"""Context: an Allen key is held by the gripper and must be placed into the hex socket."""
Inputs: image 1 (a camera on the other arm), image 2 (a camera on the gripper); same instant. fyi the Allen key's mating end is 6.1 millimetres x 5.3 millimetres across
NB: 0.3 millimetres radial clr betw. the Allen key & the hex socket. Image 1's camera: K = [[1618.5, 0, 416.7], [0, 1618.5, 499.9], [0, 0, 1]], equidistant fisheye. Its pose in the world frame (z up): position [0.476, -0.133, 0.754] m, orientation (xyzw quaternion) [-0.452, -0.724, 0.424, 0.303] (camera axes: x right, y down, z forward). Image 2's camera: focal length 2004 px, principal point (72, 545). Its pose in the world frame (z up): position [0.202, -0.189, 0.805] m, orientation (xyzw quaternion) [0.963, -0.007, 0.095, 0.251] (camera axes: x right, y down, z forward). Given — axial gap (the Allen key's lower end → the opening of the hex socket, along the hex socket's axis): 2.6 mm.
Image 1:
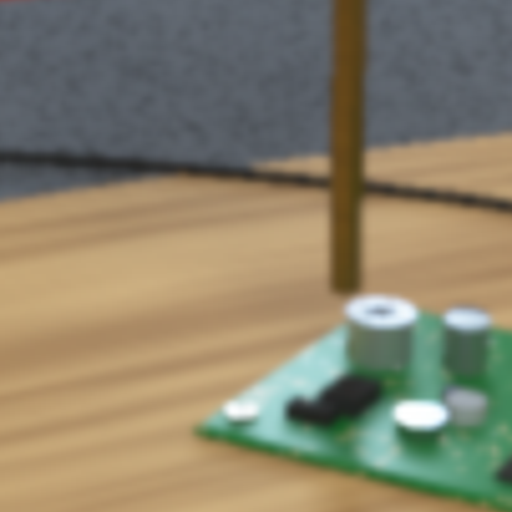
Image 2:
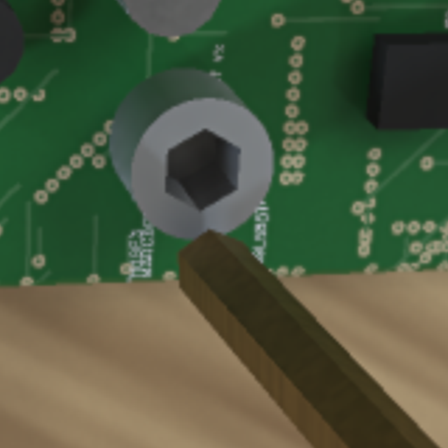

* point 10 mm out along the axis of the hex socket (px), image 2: (235, 213)

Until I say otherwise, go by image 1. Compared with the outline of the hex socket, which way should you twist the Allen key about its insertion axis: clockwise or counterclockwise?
Twist it clockwise.

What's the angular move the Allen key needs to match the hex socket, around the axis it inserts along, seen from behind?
6 degrees clockwise
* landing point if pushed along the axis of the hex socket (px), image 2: (201, 251)
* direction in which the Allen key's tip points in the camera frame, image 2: [-0.26, -0.47, 0.84]
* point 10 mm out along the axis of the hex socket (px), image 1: (383, 255)

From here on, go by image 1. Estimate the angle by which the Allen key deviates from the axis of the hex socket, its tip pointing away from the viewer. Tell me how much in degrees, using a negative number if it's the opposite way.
+4

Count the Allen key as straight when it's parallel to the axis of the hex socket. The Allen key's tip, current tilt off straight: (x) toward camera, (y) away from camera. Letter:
y

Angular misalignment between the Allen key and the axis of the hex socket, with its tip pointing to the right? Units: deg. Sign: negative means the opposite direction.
+1

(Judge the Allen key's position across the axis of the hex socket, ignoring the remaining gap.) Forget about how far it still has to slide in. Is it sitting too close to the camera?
No

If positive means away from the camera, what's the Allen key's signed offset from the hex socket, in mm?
+2.5 mm
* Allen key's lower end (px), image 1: (345, 290)
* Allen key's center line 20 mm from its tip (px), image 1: (346, 180)
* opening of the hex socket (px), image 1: (381, 311)
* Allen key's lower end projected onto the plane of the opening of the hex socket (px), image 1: (344, 304)
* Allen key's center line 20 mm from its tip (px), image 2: (298, 363)

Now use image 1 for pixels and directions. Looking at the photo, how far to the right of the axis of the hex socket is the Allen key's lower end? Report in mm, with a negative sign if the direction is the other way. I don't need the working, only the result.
-6.2
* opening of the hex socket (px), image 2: (202, 170)
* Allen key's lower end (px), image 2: (209, 263)

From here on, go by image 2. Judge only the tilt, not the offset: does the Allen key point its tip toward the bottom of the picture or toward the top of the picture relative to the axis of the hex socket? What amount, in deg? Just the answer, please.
0°
